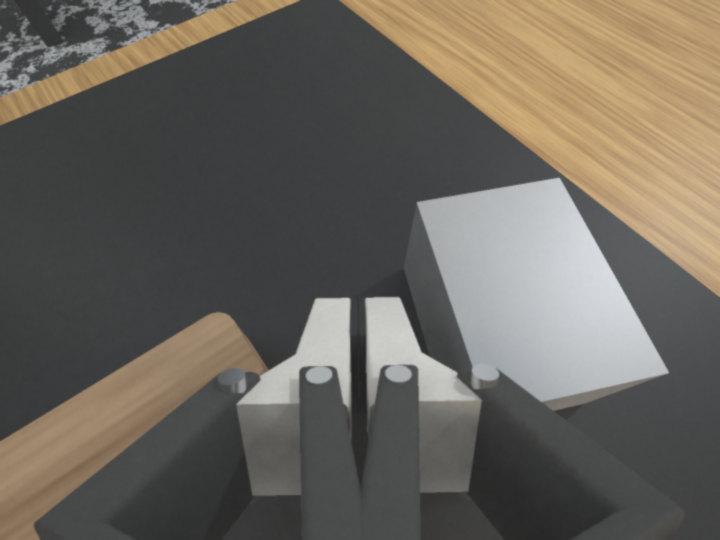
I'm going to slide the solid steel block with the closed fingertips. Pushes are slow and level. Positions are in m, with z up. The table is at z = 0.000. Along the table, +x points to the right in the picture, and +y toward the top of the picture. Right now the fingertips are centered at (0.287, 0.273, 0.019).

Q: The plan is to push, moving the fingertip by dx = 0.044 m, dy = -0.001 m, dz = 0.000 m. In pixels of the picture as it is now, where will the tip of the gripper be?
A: (524, 337)

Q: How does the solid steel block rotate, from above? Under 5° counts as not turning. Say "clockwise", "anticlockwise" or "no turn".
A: anticlockwise
